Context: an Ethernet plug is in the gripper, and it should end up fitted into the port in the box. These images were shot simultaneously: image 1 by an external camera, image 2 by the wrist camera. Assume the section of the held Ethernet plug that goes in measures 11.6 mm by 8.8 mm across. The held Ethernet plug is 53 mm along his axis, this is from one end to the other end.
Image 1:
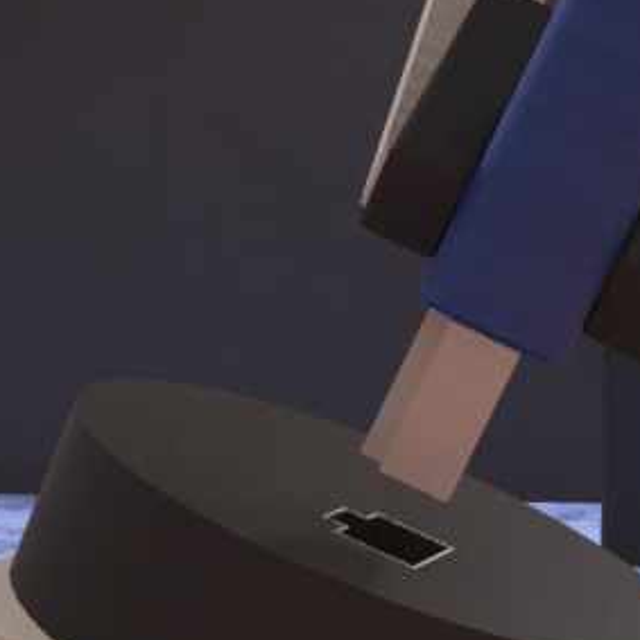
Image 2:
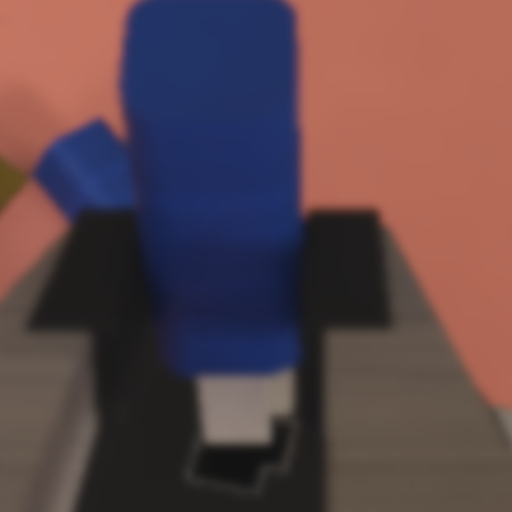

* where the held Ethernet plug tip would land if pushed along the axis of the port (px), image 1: (390, 542)
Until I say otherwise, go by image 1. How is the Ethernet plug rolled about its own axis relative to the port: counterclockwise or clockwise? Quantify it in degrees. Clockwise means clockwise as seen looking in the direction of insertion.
12 degrees counterclockwise
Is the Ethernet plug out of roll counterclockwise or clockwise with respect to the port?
counterclockwise
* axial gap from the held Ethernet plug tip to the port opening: 6 mm
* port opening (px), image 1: (395, 540)
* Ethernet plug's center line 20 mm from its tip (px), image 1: (516, 275)
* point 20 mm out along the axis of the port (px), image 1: (478, 335)
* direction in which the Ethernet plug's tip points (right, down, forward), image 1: [-0.44, 0.89, 0.12]
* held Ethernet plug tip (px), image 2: (240, 395)
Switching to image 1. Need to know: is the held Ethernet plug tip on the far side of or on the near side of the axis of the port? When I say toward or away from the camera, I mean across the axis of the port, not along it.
near side
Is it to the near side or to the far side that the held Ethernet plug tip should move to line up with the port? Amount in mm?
1 mm to the far side
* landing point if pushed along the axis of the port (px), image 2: (239, 426)
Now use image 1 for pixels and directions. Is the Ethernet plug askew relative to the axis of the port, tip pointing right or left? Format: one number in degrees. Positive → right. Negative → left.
-4
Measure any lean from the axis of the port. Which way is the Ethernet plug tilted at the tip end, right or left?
Left
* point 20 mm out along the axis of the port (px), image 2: (239, 333)
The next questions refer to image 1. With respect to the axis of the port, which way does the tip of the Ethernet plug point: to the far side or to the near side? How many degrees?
1 degree to the near side
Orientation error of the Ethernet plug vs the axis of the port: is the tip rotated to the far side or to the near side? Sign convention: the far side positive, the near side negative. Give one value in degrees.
-1
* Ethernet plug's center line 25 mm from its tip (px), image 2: (228, 259)
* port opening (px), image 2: (236, 435)
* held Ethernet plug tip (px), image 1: (417, 477)
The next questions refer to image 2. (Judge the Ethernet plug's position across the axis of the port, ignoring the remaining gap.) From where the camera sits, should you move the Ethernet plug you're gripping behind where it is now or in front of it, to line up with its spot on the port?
In front
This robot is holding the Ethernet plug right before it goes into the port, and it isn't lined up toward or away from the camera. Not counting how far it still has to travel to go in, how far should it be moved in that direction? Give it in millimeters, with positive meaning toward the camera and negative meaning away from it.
+1 mm
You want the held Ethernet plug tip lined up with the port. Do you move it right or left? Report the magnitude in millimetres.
0 mm
